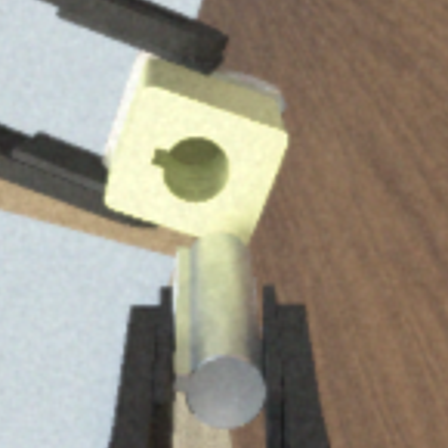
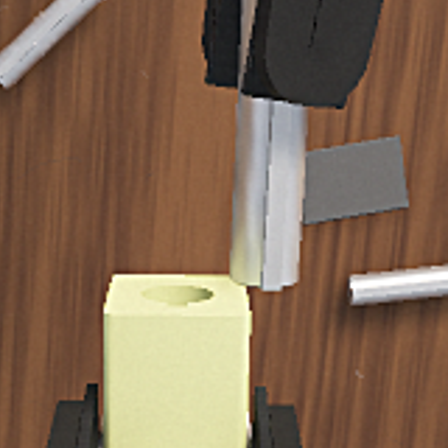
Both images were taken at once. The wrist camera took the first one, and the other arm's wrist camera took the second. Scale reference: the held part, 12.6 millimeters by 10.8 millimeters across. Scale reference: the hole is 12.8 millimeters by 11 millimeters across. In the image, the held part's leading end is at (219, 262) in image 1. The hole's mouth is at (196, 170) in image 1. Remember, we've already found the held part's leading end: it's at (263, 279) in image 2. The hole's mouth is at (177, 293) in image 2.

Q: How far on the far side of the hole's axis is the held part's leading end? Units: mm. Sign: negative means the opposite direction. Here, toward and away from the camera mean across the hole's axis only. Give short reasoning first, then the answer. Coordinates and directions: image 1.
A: Image 1: tip at (219, 262), hole at (196, 170)
Image 2: tip at (263, 279), hole at (177, 293)
Let g be the gap along the axis, d the offset away from image 1's camera, and s the offset to the right in image 1
s ≈ 2.4 mm
In image 1 it looks 15.2 mm out along the axis: 0.29 g + 0.96 d - 0.02 s = 15.2
In image 2 it looks 2.4 mm out along the axis: 0.97 g + 0.1 d + 0.23 s = 2.4
Solving: g = 0.3 mm, d = 15.8 mm
So: 15.8
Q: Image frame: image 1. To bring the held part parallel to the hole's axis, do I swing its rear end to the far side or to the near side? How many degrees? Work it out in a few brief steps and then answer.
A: If it were straight, the held part would be seen about 21° from end-on
It's seen about 21° from end-on
Its rear end leans 21 - 21 = 0°
So: 0°
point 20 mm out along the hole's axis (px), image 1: (198, 209)
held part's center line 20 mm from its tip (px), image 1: (221, 312)
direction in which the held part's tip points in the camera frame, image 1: [-0.02, -0.34, 0.94]
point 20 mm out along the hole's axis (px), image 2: (179, 161)
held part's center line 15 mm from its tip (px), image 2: (268, 185)
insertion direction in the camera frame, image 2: [-0.01, 0.96, 0.29]
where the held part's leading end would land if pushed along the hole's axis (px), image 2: (263, 281)
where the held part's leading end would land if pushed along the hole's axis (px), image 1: (218, 262)
